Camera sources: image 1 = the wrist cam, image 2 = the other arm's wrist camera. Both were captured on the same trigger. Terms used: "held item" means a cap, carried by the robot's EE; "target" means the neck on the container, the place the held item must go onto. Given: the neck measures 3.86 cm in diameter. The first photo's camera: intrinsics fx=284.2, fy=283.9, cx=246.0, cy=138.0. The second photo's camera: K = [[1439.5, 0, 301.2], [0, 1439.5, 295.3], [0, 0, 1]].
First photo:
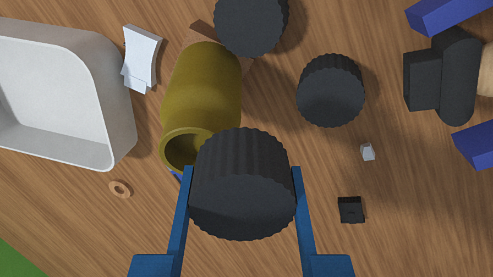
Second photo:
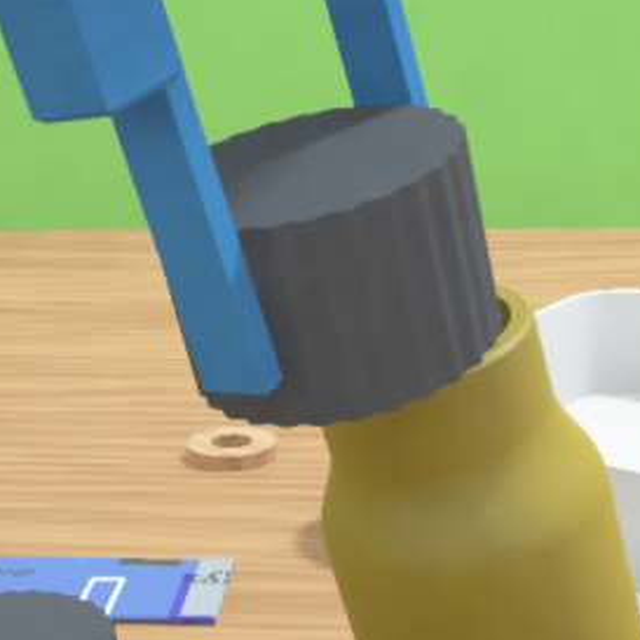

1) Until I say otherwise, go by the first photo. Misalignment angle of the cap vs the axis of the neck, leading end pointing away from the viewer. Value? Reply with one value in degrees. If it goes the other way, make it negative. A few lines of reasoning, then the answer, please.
If it were straight, the cap would be seen about 48° from end-on
It's seen about 44° from end-on
Its back end leans 48 - 44 = 4° toward the viewer, so its leading end points away from the viewer
=> +4

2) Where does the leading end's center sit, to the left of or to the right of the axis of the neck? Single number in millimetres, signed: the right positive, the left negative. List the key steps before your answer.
Leading end at (242, 163), neck at (194, 155)
Gap along the axis ≈ 11.6 mm
Pushed straight on, it lands at (242, 146)
Its miss has a component of 47.2 px to the right
Scale that way ≈ 1.9 px/mm
Offset = 47.2 / 1.9 = 24.8 mm
=> +24.8

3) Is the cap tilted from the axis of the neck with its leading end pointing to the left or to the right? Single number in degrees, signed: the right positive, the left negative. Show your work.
Leading end at (242, 163)
20 mm back along its center line: (242, 195)
If it were straight, that would be at (242, 197)
The difference has a component of 0.1 px to the left
At about 2.27 px/mm, that's 0.1 / 2.27 = 0.0 mm
Its back end leans asin(0.0 / 20) = 0° that way
=> 0

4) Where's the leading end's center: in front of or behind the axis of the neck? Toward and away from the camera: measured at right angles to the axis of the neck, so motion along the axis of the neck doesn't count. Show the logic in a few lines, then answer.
The first photo: leading end at (242, 163), neck at (194, 155)
The second photo: leading end at (347, 346), neck at (415, 333)
Let g be the gap along the axis, d the offset away from the first photo's camera, and s the offset to the right in the first photo
s ≈ 24.8 mm
In the first photo it looks 0.1 mm out along the axis: 0.73 g + 0.68 d - 0.07 s = 0.1
In the second photo it looks -10.0 mm across the axis (right is positive): -0.73 d - 0.68 s = -10.0
Solving: g = 11.3 mm, d = -9.4 mm
=> in front
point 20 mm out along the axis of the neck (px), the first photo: (189, 185)
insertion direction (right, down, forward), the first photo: [0.00, -0.68, 0.73]
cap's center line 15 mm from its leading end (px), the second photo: (324, 252)
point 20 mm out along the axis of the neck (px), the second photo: (384, 221)
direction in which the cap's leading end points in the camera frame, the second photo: [0.22, 0.89, 0.40]
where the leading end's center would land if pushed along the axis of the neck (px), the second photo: (368, 415)

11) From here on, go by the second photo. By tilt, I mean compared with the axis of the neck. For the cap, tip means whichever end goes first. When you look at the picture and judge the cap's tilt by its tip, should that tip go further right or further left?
The tip should go further right.

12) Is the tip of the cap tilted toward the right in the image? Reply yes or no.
no

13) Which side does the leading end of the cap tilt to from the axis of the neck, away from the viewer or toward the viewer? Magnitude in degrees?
3 degrees away

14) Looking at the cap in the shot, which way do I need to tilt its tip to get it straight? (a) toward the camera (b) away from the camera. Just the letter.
a
